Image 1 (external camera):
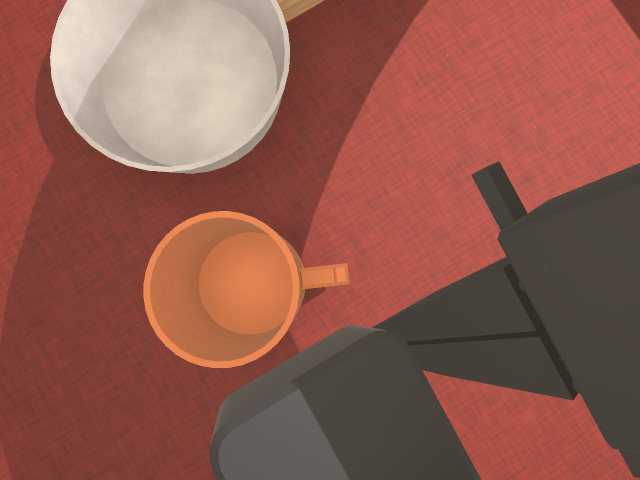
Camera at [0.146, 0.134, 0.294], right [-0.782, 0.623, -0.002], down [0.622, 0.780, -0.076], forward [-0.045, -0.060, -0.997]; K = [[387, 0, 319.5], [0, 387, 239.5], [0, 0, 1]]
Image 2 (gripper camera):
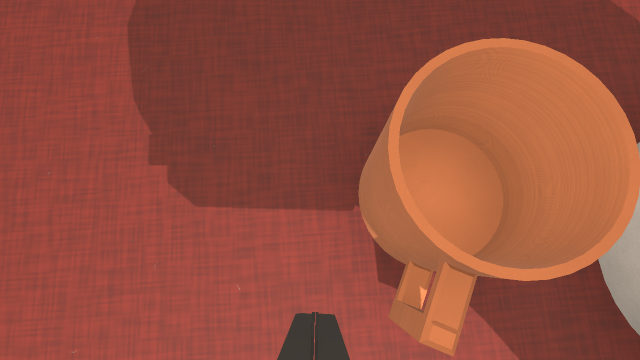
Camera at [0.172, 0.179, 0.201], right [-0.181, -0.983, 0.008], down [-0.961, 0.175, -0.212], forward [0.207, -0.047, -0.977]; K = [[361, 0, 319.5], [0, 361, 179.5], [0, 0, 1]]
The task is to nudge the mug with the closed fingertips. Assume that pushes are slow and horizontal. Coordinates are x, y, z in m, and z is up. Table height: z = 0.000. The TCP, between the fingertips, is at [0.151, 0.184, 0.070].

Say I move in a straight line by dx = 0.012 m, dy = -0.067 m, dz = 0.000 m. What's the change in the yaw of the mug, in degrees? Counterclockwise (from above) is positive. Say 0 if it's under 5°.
27

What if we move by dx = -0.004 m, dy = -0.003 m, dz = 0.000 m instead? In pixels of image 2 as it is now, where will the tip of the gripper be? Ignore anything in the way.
[325, 332]

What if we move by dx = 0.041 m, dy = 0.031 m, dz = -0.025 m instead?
[227, 226]
